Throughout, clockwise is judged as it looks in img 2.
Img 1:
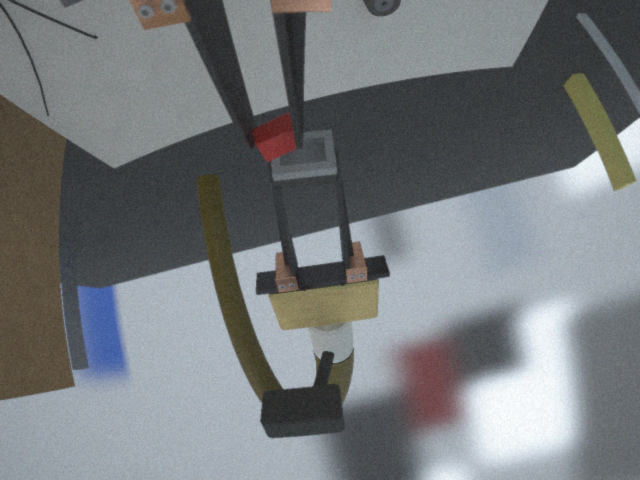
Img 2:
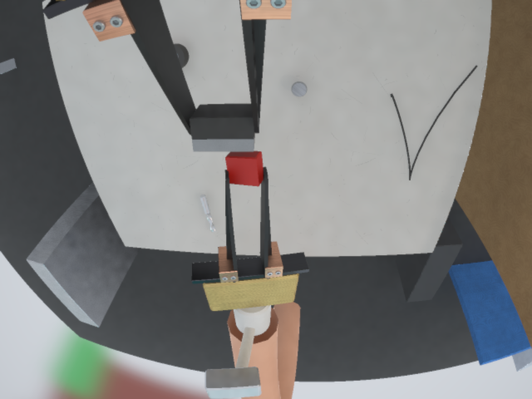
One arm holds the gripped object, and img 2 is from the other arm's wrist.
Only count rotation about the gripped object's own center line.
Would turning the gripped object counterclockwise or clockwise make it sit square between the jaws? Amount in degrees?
counterclockwise, 26 degrees
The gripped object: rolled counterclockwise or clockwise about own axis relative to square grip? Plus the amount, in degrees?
clockwise, 26 degrees
